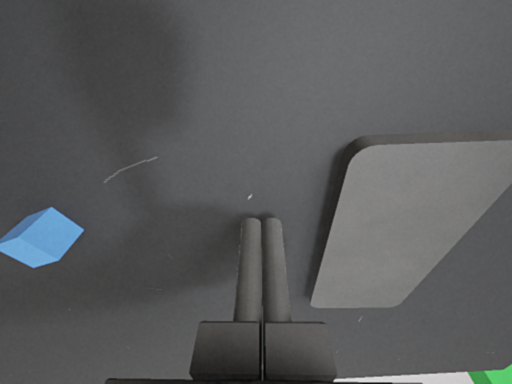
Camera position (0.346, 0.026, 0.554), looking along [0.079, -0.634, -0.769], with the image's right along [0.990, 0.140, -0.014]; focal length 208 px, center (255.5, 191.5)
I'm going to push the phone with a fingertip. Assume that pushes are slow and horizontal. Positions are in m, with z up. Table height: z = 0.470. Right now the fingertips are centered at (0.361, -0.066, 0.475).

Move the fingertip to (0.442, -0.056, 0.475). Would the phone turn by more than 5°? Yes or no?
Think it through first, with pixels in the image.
The push goes from (261, 228) to (401, 231).
In the image, it goes mostly right.
The center of mass is at (379, 250).
The push's line passes above the center of mass.
Pushing right, above the center of mass, turns it clockwise.
Answer: Yes

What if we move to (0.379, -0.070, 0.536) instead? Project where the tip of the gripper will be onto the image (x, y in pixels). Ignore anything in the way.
(308, 365)

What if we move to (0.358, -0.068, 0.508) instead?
(253, 286)

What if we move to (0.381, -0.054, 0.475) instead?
(301, 218)

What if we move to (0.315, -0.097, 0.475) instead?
(185, 251)
